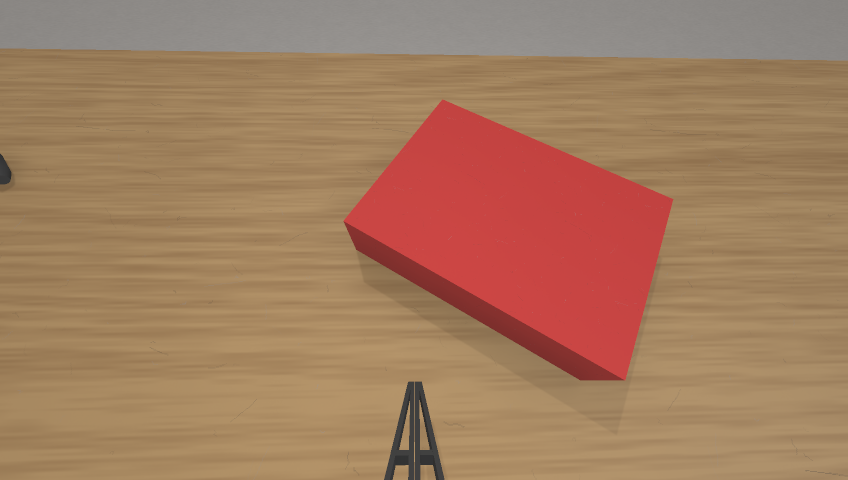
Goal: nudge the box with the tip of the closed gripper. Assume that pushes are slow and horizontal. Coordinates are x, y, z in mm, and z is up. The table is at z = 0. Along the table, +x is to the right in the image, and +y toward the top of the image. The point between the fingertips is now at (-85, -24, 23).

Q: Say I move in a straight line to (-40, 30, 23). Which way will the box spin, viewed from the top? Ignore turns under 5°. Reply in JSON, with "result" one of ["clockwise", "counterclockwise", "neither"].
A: {"result": "counterclockwise"}

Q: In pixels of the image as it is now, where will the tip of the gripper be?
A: (511, 257)

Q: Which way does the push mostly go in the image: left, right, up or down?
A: up

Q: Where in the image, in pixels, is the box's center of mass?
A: (504, 226)

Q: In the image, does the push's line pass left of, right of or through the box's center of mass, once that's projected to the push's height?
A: Right of it

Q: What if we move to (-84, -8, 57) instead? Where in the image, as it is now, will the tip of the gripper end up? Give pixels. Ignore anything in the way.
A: (418, 329)
